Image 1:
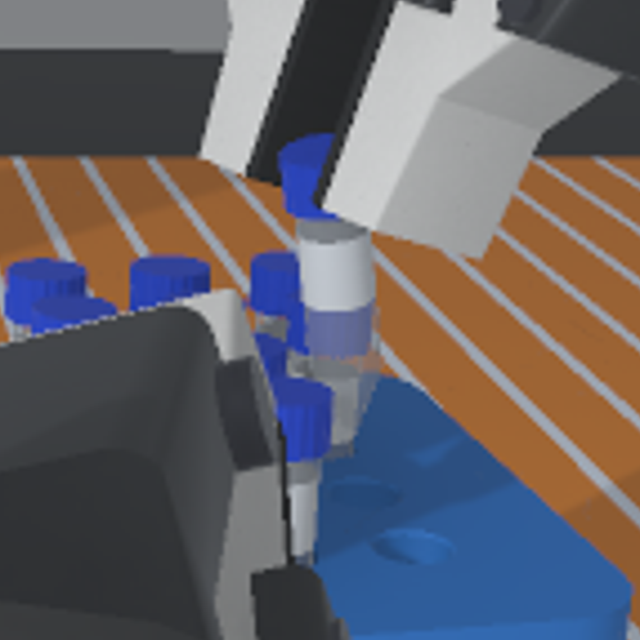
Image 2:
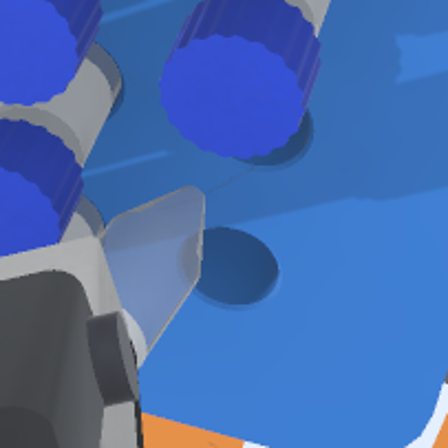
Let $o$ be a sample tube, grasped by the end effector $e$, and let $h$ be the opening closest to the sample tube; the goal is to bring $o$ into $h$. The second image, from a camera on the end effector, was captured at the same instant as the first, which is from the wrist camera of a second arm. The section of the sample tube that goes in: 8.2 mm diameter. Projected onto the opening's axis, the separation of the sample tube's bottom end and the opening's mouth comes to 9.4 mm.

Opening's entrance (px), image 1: [363, 493]
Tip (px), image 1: [350, 424]
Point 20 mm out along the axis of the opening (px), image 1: [377, 333]
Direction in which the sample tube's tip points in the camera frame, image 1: [0.13, 0.87, 0.48]
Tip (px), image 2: [193, 195]
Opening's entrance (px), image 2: [256, 125]
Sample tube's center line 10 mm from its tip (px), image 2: [137, 274]
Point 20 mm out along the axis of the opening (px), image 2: [198, 276]
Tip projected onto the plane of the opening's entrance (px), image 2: [221, 129]
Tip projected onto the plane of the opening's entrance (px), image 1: [344, 498]
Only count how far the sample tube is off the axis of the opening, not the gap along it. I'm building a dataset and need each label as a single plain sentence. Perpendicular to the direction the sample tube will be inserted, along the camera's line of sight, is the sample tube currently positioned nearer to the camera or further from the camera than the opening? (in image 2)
It is positioned further from the camera.
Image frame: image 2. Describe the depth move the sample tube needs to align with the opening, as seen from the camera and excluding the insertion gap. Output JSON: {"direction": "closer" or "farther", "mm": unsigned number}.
{"direction": "closer", "mm": 1.7}
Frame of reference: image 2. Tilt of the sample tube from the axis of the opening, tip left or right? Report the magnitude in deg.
10.1° right
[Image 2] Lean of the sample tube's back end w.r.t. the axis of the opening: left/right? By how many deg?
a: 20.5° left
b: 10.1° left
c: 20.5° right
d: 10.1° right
b
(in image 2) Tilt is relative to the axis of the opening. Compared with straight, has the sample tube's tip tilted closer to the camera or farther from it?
Closer to the camera.
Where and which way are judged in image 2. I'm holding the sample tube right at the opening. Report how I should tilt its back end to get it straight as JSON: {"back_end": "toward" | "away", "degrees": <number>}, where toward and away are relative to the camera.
{"back_end": "toward", "degrees": 7.2}
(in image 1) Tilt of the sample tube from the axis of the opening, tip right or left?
Right
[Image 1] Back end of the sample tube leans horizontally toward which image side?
Left
